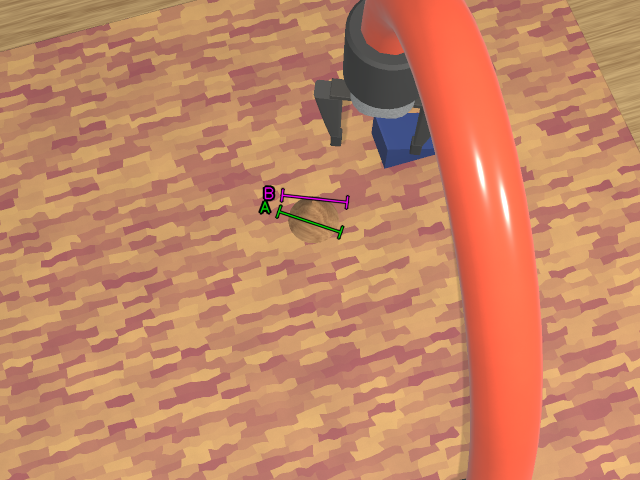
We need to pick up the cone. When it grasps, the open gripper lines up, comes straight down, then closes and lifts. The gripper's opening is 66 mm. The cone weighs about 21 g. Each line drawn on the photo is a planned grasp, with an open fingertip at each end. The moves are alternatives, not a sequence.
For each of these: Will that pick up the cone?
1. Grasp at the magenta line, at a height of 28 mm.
No
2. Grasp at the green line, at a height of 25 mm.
No
